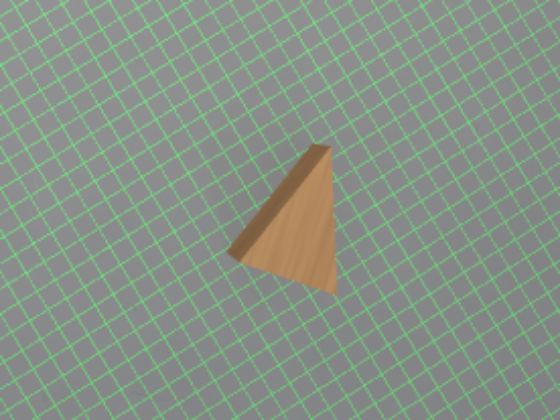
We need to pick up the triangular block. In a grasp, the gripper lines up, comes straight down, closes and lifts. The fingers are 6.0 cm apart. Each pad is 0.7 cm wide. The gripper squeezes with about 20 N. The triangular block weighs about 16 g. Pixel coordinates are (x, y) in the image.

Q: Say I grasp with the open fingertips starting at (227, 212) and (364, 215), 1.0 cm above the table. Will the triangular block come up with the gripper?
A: Yes
